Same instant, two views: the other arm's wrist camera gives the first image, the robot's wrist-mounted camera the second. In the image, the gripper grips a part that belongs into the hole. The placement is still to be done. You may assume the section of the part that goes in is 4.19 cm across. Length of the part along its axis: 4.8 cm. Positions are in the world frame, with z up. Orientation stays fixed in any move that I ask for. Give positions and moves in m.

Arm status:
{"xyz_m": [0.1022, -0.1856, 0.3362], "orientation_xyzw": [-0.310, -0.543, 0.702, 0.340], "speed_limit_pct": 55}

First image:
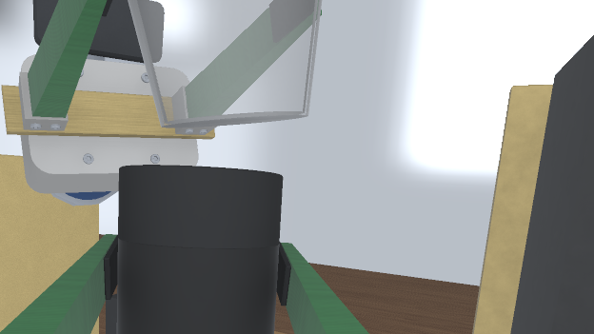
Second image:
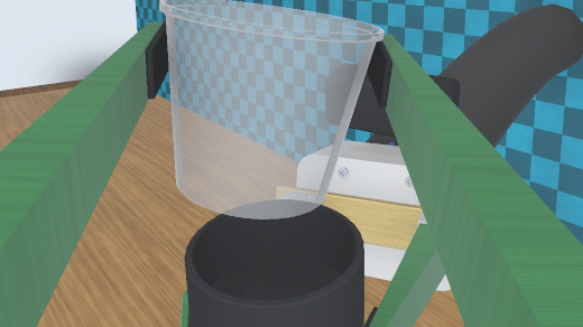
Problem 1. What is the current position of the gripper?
[0.1022, -0.1856, 0.3362]
